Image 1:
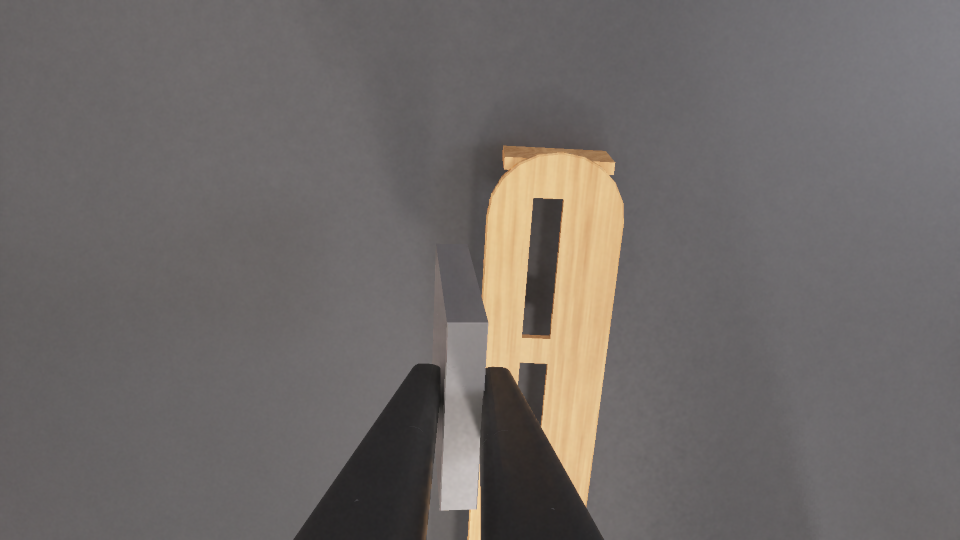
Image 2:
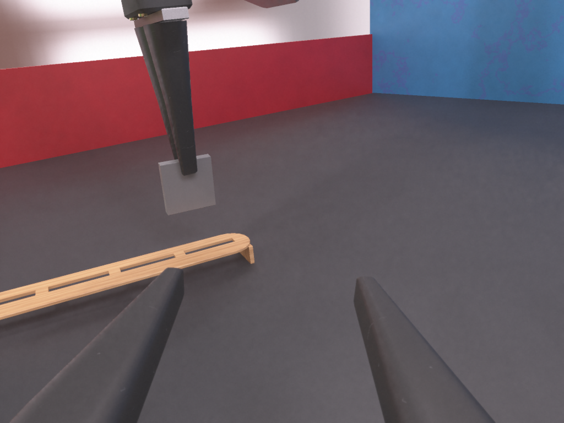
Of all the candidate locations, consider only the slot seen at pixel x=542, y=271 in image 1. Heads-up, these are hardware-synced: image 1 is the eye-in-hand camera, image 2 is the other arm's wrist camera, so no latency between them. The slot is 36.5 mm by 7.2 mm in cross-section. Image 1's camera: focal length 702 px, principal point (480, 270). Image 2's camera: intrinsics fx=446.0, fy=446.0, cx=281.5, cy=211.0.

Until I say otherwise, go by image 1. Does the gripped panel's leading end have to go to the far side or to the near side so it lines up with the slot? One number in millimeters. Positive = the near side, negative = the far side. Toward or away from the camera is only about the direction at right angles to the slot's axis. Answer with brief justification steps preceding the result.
Image 1: leading end at (448, 322), slot at (542, 271)
Image 2: leading end at (191, 208), slot at (209, 246)
Let g be the gap along the axis, d the offset away from image 1's camera, and s the offset to the right in image 1
s ≈ -22.0 mm
In image 1 it looks 6.3 mm out along the axis: 0.37 g + 0.91 d + 0.16 s = 6.3
In image 2 it looks 29.4 mm out along the axis: 0.91 g - 0.15 d - 0.39 s = 29.4
Solving: g = 23.1 mm, d = 1.4 mm
Final answer: +1.4
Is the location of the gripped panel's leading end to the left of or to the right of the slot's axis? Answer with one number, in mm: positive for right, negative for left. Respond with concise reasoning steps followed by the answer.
Leading end at (448, 322), slot at (542, 271)
Gap along the axis ≈ 23.1 mm
Pushed straight in, it lands at (452, 281)
Its miss has a component of 90.2 px left
Scale that way ≈ 4.1 px/mm
Offset = 90.2 / 4.1 = 22.0 mm
Final answer: -22.0
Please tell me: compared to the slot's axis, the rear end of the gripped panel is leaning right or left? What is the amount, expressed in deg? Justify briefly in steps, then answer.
Leading end at (448, 322)
30 mm back along its center line: (459, 396)
If it were straight, that would be at (441, 397)
The difference has a component of 17.7 px right
At about 5.73 px/mm, that's 17.7 / 5.73 = 3.1 mm
Its rear end leans asin(3.1 / 30) = 6° that way, so its leading end points left
Final answer: Right, 6°
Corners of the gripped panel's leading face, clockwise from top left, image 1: (435, 243), (467, 243), (460, 395), (431, 395)
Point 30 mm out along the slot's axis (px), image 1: (554, 324)
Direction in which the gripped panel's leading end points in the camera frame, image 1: [-0.10, -0.36, 0.93]
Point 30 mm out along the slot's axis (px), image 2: (203, 207)
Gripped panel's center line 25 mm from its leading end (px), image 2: (187, 176)
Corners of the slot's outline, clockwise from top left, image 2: (183, 250), (231, 237), (235, 241), (185, 254)
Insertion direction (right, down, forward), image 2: [0.08, 0.93, 0.37]
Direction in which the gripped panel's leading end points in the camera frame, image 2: [0.02, 0.89, 0.45]
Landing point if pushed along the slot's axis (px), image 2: (195, 236)
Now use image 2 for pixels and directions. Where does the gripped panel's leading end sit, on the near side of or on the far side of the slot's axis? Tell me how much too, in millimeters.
Far side, 20.2 mm
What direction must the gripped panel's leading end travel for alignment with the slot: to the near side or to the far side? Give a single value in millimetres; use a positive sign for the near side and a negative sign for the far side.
+20.2
